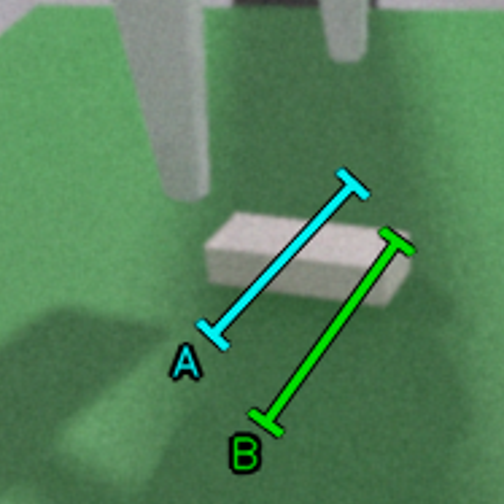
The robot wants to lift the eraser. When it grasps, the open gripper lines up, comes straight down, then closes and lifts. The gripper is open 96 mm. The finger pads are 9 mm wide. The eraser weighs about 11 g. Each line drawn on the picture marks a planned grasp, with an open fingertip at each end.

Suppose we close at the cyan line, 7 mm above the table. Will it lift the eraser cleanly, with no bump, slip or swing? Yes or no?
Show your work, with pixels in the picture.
Open fingertips: [212, 334] and [352, 183]
Way in: clear.
The fingers overlap it by 5 mm from their tips.
Width at the pads: 21 mm
Once gripped, the pads press on it head-on.
Weight: about 11 g
Center of mass: [308, 258], 6 mm horizontally from the middle of where it's gripped
The pads can hold that.
Answer: Yes
